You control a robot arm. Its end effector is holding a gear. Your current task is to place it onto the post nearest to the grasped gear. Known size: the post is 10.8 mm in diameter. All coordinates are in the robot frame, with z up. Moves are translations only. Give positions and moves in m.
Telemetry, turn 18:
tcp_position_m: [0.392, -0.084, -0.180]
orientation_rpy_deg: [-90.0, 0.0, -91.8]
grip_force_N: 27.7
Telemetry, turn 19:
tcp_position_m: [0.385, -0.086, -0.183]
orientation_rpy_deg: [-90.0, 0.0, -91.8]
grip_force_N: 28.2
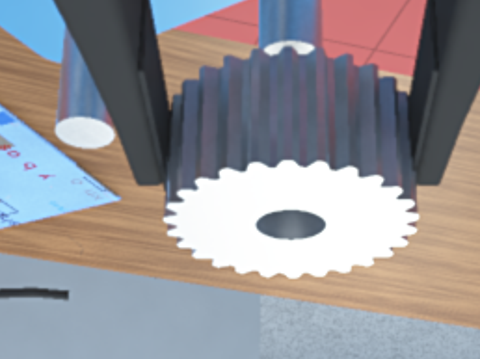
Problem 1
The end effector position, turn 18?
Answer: [0.392, -0.084, -0.180]
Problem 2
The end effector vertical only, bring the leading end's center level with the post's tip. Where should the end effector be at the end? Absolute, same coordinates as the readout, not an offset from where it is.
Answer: [0.385, -0.086, -0.194]
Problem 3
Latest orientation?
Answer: [-90.0, 0.0, -91.8]
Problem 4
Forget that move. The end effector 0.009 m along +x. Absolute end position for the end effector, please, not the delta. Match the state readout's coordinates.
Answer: [0.394, -0.086, -0.183]
